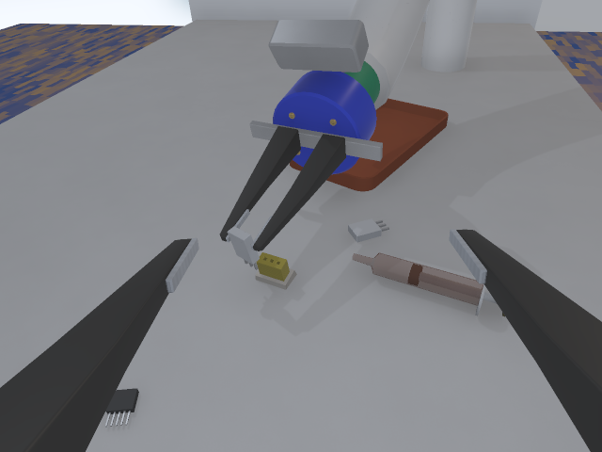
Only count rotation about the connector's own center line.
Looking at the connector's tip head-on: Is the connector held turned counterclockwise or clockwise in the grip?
Counterclockwise
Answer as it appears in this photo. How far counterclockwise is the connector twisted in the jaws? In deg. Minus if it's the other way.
-16
